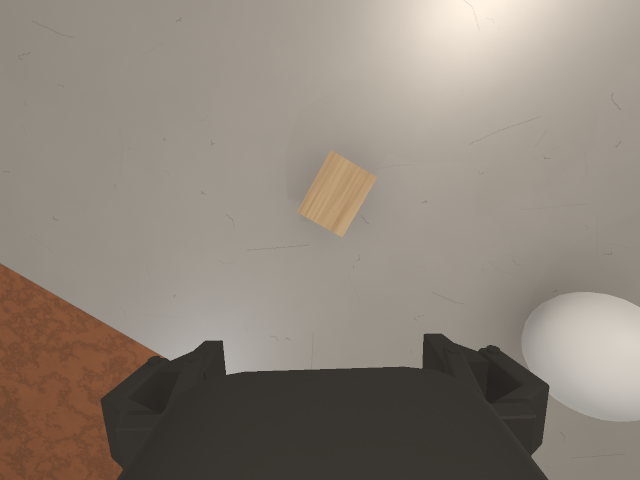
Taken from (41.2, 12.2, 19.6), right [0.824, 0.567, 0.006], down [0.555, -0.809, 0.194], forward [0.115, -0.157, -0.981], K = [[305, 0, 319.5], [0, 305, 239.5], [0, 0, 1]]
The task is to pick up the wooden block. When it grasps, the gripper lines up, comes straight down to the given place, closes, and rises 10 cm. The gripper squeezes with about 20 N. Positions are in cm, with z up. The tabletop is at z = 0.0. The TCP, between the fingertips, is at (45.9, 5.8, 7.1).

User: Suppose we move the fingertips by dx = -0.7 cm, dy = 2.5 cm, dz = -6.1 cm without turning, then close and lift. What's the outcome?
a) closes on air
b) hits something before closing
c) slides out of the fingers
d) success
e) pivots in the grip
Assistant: a
